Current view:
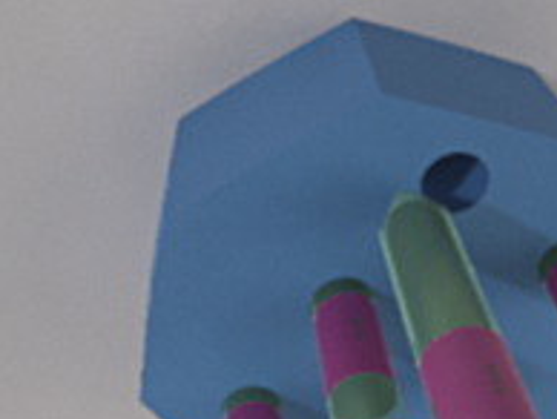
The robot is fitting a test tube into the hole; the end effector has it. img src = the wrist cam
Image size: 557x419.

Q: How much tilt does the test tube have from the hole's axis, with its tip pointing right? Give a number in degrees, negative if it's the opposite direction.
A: 0
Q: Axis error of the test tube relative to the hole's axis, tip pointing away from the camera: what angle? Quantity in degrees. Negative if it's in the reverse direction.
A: 0
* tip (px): (404, 197)
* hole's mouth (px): (454, 183)
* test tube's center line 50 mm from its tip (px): (453, 332)
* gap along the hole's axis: 0.0 cm
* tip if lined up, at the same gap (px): (455, 183)
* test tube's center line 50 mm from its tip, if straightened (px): (453, 332)
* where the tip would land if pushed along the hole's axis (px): (404, 196)
